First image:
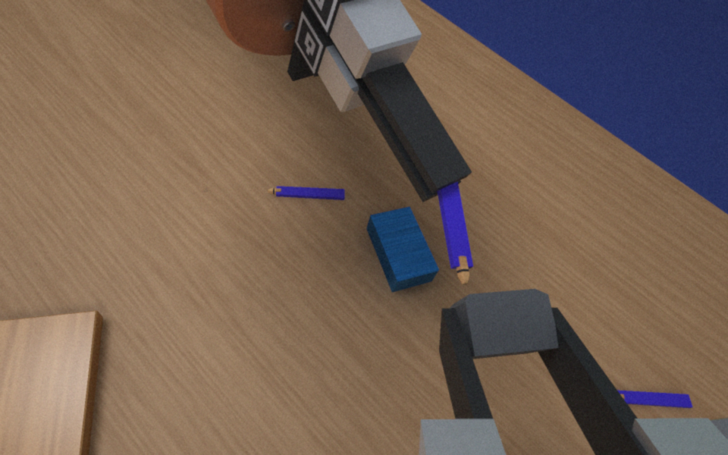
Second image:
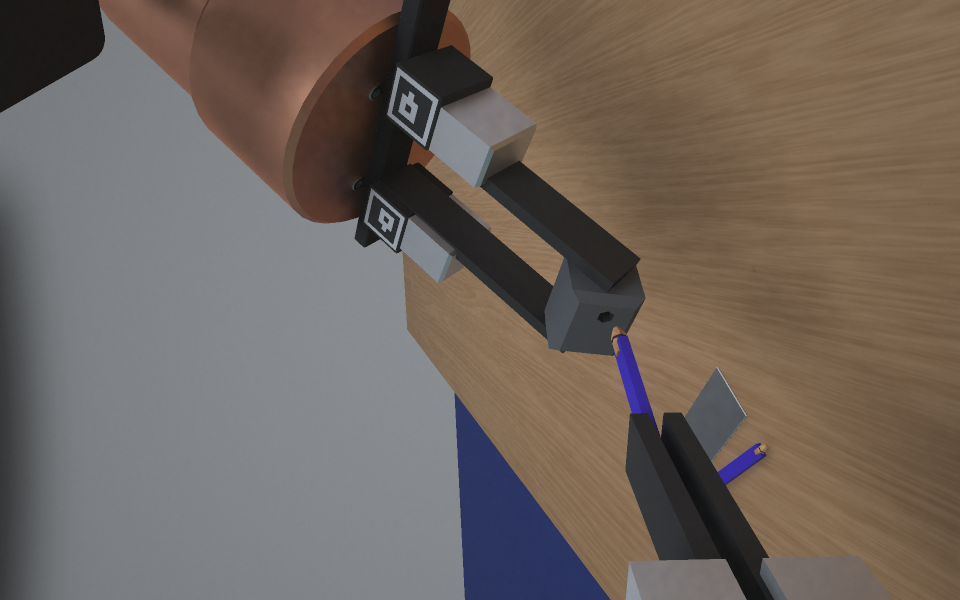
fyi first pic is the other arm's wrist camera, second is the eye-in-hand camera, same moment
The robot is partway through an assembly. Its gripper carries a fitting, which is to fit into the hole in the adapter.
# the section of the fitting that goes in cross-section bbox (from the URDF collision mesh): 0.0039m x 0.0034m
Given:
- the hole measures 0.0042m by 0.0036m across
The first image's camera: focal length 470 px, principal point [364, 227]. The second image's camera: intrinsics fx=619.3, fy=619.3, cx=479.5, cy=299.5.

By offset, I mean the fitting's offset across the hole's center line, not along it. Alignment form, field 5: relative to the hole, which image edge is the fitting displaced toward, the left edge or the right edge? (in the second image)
Right edge
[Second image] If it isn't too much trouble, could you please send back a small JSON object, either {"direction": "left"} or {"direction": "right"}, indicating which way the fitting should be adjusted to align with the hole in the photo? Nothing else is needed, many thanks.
{"direction": "left"}
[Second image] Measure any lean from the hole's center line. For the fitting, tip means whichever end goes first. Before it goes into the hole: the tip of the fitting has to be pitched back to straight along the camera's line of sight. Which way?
Away from the lens
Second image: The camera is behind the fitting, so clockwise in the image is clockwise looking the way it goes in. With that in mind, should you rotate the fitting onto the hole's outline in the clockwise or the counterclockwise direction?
Rotate it in the clockwise direction.
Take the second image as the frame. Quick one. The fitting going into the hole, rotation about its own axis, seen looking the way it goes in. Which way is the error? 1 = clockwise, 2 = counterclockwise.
2
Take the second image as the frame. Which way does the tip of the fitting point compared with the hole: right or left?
Left
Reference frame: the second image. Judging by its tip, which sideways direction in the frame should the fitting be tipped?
Right
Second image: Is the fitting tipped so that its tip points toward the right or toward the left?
Its tip points toward the left.
